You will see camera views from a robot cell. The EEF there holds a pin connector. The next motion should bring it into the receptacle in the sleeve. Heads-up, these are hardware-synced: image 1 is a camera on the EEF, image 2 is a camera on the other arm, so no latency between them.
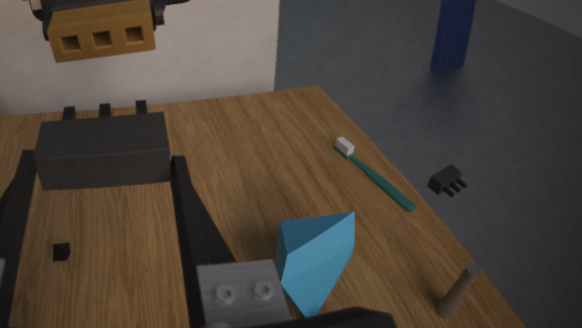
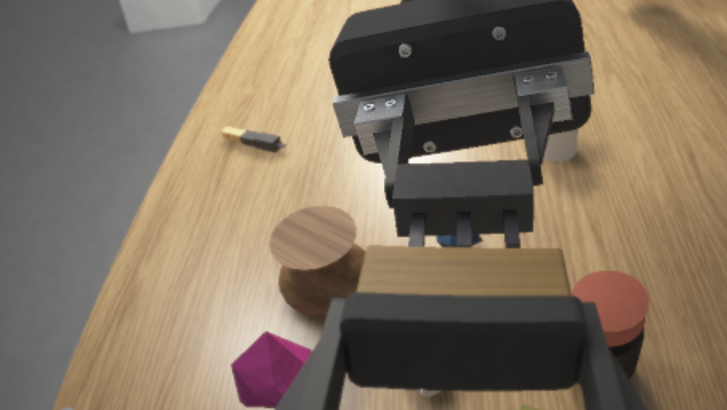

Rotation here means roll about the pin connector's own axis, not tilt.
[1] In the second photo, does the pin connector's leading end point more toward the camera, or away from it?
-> Toward

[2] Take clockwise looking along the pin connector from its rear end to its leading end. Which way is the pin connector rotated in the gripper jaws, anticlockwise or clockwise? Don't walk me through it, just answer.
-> Anticlockwise

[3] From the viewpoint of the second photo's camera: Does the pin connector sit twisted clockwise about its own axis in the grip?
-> Yes

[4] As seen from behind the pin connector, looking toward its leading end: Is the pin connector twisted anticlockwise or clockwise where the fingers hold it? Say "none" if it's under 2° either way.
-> Anticlockwise

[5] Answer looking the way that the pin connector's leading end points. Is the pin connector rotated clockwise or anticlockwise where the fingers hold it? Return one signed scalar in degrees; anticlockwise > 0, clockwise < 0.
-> 9
